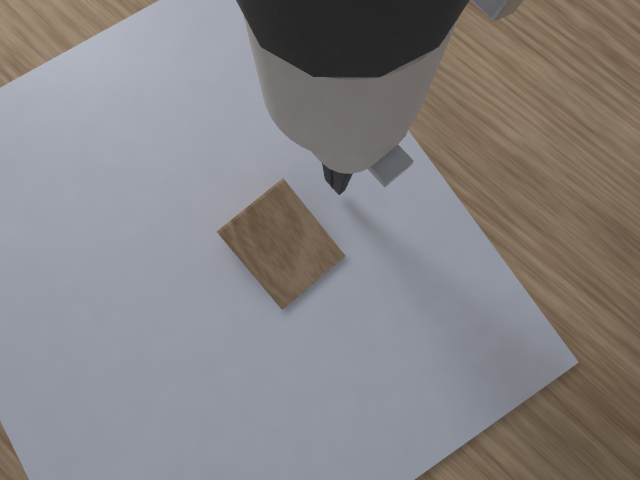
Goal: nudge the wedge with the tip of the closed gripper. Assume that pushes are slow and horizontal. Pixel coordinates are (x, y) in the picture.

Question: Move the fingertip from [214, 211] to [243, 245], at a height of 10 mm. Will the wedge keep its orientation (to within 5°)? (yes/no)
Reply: no
